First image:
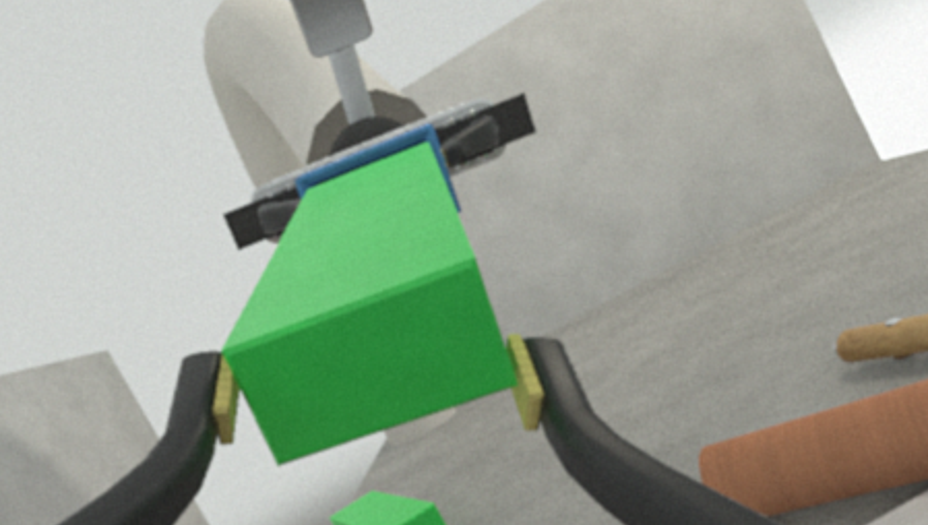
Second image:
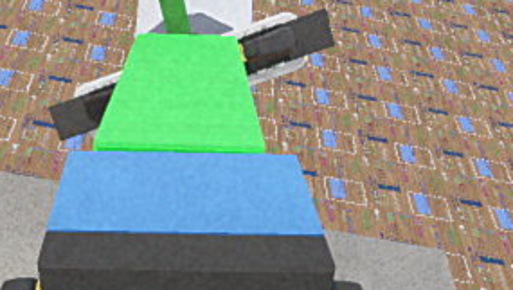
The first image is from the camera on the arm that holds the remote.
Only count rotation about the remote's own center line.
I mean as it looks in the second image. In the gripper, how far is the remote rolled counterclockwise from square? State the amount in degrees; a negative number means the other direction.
-20
